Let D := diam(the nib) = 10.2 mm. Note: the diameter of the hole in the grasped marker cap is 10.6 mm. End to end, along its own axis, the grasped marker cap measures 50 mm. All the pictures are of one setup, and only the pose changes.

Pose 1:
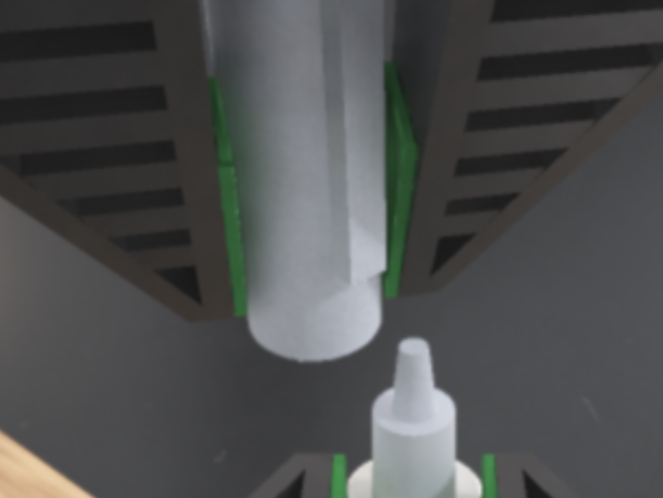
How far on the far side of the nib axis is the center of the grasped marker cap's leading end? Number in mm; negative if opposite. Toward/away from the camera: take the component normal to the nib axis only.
2.4
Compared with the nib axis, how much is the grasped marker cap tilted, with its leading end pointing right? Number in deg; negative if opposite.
0
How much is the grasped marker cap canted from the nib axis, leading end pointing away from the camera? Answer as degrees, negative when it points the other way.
5
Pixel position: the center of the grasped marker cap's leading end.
(315, 319)
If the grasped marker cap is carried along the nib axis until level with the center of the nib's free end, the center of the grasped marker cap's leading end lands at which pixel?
(316, 337)

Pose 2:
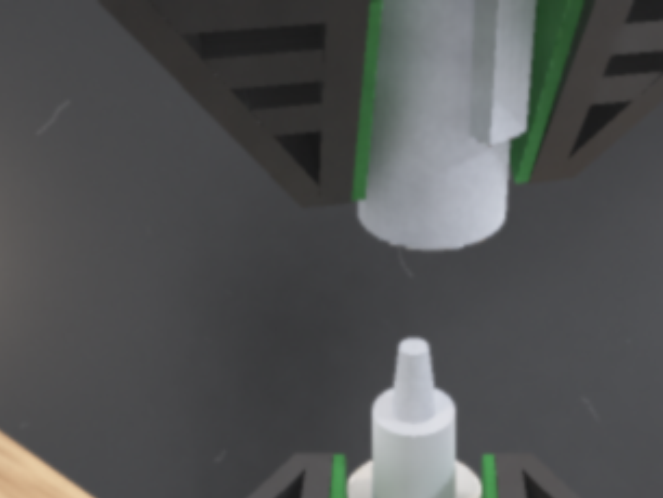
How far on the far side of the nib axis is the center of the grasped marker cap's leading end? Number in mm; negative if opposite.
-0.7
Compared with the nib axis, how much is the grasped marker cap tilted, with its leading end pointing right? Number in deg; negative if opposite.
0
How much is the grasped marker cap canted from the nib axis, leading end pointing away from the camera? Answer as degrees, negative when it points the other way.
0
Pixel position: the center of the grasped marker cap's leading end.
(431, 214)
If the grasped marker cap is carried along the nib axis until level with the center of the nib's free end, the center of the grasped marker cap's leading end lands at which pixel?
(429, 350)

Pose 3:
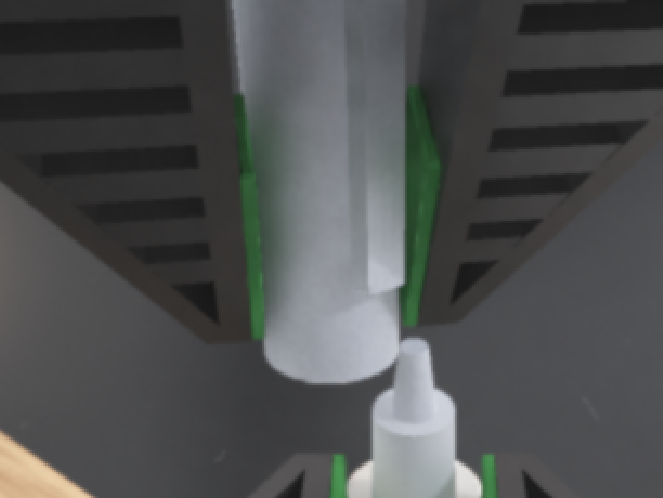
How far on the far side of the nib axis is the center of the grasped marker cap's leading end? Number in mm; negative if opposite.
-1.5
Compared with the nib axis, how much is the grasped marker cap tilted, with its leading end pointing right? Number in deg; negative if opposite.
-1
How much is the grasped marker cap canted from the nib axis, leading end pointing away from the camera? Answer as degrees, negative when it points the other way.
-5
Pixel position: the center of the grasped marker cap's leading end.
(332, 350)
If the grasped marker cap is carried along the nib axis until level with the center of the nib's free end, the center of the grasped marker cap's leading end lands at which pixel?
(333, 356)

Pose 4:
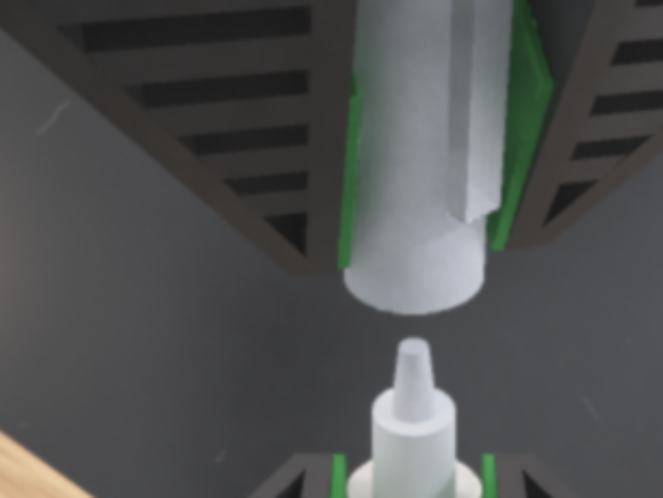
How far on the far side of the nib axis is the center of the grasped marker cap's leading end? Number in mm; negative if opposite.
0.0
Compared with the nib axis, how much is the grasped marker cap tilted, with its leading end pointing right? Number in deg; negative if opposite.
0
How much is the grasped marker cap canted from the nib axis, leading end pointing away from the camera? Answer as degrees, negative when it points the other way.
0
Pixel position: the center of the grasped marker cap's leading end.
(413, 277)
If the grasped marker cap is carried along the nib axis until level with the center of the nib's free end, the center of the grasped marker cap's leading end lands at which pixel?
(413, 346)

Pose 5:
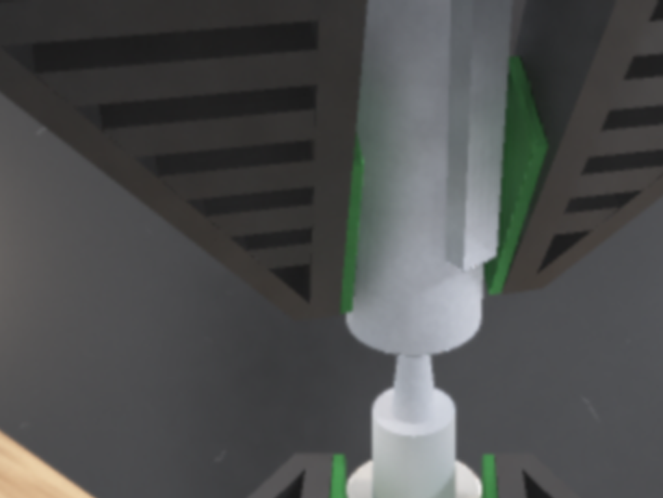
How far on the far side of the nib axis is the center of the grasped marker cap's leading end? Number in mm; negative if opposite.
0.1
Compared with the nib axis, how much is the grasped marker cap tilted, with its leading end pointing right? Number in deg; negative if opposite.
0
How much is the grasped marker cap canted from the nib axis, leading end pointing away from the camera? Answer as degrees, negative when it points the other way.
0
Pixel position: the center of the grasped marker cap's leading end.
(413, 319)
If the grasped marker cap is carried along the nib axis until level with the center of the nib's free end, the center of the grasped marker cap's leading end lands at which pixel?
(413, 346)

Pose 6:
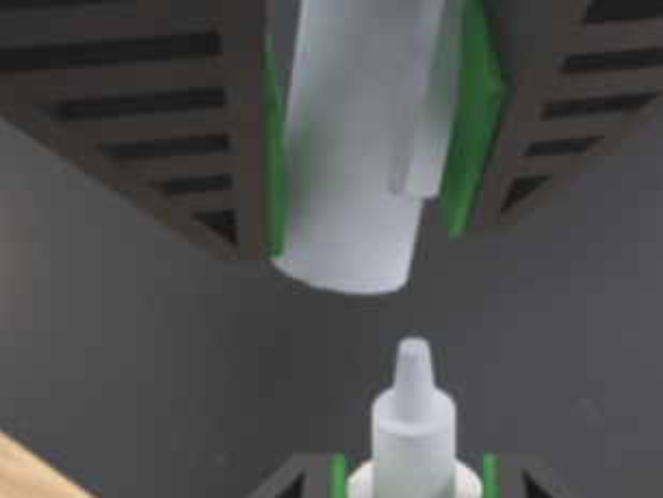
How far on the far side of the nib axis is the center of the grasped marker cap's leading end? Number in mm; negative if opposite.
0.7
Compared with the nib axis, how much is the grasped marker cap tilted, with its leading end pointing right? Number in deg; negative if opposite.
-12
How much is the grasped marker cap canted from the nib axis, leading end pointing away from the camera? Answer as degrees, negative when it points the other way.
-11
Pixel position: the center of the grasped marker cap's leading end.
(337, 266)
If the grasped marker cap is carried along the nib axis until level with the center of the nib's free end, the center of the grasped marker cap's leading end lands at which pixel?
(342, 344)

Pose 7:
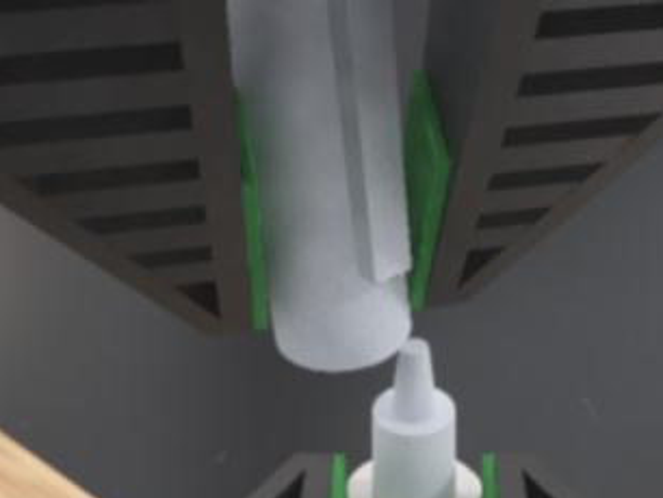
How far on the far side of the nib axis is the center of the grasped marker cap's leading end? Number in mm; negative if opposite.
-1.3
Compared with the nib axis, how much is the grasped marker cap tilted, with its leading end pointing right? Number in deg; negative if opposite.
4
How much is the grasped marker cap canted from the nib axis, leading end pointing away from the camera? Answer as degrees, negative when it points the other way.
1
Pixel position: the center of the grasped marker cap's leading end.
(343, 332)
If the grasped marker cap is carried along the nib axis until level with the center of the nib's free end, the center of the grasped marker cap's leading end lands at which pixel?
(344, 355)
